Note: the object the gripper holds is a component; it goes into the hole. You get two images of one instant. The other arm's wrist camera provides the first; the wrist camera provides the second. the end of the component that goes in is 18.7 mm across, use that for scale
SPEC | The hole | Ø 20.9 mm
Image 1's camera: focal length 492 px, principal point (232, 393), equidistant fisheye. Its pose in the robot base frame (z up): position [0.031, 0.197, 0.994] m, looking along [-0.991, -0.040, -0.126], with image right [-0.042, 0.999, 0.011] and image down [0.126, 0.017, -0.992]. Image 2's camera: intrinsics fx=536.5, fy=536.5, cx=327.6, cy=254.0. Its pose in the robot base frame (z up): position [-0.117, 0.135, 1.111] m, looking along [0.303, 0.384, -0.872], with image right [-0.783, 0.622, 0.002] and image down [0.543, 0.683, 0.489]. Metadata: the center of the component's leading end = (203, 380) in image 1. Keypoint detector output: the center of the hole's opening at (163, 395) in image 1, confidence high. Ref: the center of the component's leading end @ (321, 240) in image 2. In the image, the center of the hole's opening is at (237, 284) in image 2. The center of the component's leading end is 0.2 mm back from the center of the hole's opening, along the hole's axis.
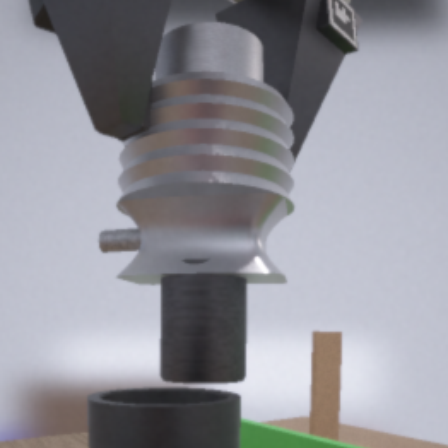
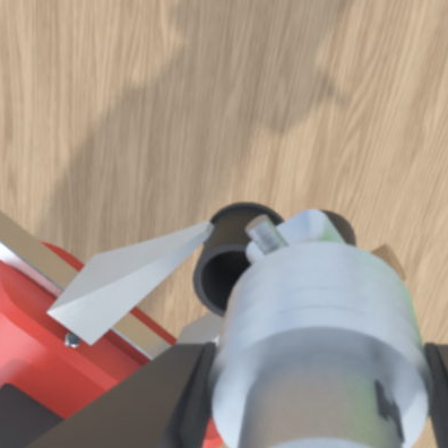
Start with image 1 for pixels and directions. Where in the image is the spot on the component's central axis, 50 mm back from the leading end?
(206, 157)
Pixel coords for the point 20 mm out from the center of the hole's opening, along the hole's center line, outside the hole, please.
(164, 273)
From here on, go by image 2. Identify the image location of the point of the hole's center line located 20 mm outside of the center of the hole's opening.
(226, 327)
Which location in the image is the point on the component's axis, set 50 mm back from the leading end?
(320, 363)
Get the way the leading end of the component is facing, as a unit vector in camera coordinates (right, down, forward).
[-0.01, -0.48, 0.87]
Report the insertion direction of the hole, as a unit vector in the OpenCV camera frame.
[-0.01, -0.48, 0.87]
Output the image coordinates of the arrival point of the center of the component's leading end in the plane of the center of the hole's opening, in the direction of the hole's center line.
(321, 239)
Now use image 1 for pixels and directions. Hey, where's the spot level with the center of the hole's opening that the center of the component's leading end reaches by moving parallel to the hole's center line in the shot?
(203, 380)
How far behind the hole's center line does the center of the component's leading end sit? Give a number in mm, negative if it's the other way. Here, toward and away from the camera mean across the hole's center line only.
26.2
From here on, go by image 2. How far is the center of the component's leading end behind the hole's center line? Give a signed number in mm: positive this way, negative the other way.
-17.5
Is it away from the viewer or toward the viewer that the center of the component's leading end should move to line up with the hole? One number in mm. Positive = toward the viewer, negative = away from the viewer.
-17.5
